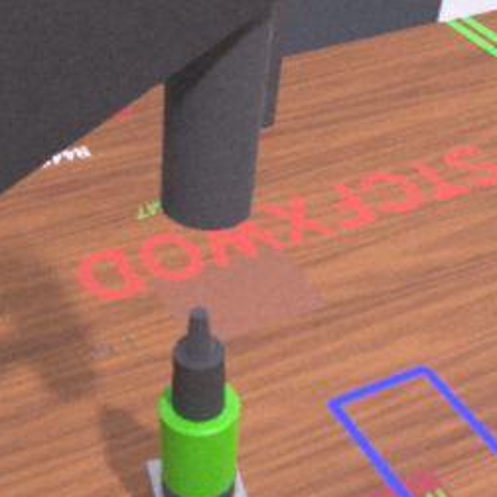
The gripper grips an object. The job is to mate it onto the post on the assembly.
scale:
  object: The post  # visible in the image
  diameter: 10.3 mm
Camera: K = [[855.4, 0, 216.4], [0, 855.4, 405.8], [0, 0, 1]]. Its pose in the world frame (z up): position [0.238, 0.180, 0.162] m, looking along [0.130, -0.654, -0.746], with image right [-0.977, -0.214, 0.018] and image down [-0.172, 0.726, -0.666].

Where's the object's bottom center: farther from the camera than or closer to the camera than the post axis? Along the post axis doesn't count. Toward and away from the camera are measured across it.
Closer

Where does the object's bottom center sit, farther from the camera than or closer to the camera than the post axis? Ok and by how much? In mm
5.4 mm closer

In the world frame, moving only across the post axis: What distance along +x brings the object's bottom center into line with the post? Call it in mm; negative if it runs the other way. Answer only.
+2.1

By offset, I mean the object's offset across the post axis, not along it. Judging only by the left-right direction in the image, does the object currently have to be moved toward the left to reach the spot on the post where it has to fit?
Yes

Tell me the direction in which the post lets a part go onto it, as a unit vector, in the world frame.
[0.00, 0.00, -1.00]

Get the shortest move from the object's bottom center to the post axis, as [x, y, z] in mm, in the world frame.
[2.1, -5.0, 0.0]

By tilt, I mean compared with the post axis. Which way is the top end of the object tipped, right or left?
It's tipped right.

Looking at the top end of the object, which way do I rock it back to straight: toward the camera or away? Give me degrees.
Toward the camera, 6°

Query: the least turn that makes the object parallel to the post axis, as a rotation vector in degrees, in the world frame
[-6, 2, 0]

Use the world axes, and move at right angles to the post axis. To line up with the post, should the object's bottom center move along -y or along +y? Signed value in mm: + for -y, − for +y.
+5.0

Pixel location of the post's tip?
(199, 312)

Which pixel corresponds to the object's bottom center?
(205, 207)

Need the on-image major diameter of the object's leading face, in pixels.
91

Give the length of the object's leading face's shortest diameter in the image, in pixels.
46

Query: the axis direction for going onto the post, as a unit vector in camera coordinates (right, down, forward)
[-0.02, 0.67, 0.75]

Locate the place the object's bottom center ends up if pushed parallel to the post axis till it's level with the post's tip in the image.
(204, 334)
